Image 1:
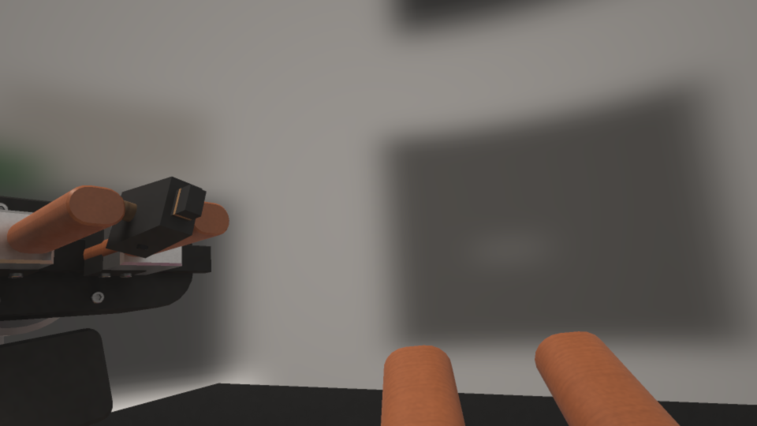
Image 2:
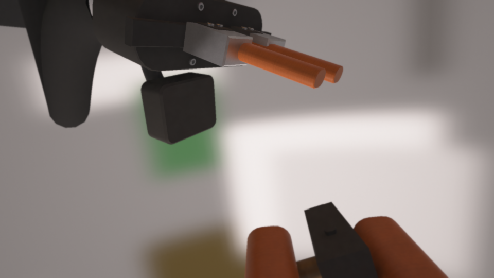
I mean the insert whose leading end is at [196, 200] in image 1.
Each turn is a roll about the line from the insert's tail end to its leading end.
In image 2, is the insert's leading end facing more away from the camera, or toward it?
away
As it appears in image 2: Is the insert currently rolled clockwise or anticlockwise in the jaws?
anticlockwise
